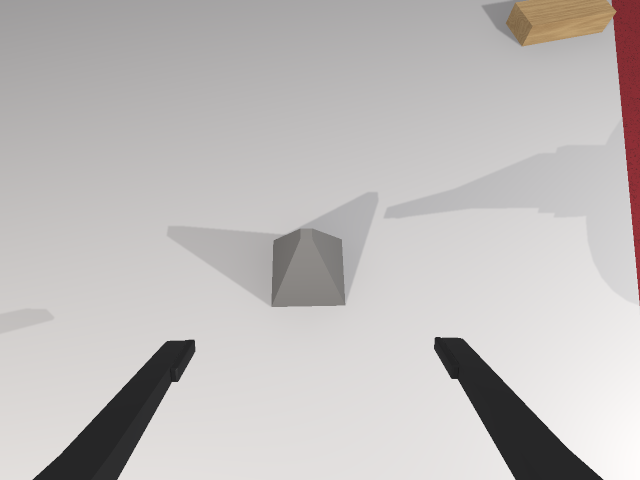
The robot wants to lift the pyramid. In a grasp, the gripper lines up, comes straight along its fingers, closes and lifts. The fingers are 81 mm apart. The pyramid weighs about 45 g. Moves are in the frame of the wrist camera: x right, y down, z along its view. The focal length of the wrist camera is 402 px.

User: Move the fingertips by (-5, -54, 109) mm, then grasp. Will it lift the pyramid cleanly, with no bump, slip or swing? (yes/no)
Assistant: no

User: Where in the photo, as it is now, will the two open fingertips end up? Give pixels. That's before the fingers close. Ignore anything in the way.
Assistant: (242, 209) and (375, 208)
